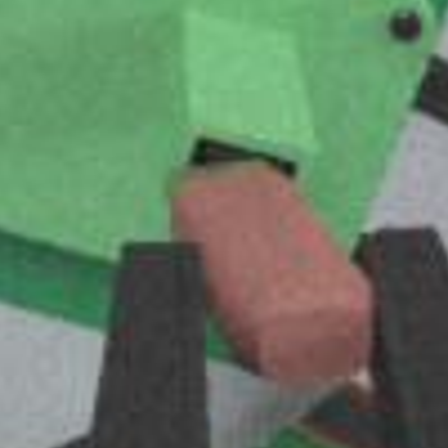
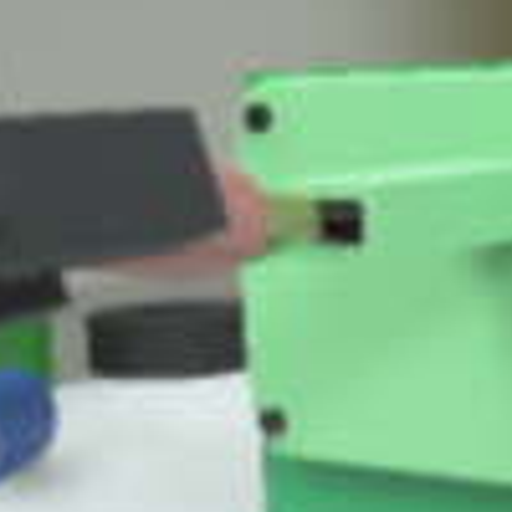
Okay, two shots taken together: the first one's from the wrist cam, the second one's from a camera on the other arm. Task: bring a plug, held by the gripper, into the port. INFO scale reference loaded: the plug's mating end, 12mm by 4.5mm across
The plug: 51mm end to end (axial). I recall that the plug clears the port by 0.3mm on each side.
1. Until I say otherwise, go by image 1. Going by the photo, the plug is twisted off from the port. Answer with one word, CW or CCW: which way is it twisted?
CCW

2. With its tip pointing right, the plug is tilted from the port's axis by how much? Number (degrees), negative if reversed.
-9

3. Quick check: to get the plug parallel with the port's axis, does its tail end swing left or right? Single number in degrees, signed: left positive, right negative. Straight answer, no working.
+9

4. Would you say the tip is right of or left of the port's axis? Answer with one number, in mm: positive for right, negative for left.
-3.6

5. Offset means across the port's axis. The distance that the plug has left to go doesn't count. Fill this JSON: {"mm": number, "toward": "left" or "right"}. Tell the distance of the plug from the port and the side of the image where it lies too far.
{"mm": 3.6, "toward": "left"}

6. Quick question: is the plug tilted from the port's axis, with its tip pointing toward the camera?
no

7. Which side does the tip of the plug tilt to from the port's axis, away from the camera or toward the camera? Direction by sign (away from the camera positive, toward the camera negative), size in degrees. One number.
+7
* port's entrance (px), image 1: [242, 167]
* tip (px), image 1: [213, 181]
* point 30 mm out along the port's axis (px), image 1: [255, 288]
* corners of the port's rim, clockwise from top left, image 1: [199, 136], [298, 163], [284, 197], [185, 171]
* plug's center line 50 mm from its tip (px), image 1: [313, 341]
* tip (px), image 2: [277, 234]
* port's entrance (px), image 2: [319, 221]
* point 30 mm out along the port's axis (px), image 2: [133, 249]
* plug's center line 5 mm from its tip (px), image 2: [252, 230]
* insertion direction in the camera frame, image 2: [0.63, -0.17, 0.75]
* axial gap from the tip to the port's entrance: 3.5 mm
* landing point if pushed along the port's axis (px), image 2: [297, 231]
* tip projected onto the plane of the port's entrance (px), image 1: [212, 168]

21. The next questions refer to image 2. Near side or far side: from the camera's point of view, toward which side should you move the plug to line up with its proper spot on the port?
Near side
